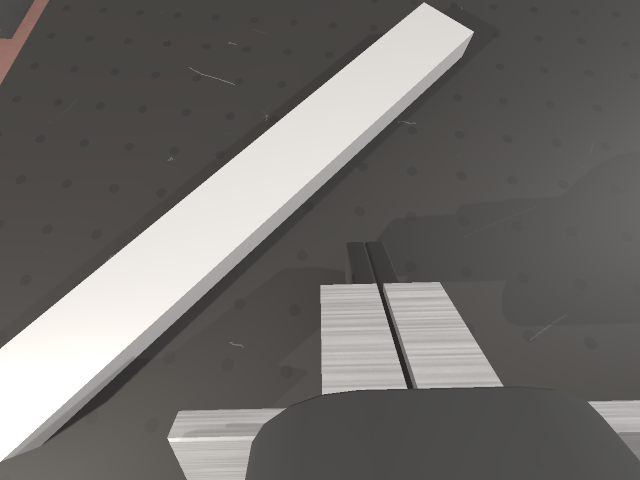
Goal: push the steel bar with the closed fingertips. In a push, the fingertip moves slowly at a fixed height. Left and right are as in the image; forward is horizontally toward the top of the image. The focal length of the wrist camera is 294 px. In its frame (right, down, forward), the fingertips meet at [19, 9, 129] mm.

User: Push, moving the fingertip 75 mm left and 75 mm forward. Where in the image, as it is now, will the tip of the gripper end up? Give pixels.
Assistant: [212, 121]

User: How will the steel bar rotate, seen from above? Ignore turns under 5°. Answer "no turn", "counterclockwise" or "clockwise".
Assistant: counterclockwise

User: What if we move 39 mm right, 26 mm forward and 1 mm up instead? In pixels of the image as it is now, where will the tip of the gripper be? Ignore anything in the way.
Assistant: [446, 204]

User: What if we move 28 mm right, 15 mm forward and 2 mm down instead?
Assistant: [423, 229]

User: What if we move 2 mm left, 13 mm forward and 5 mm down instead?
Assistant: [356, 235]

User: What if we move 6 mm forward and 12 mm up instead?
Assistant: [366, 238]
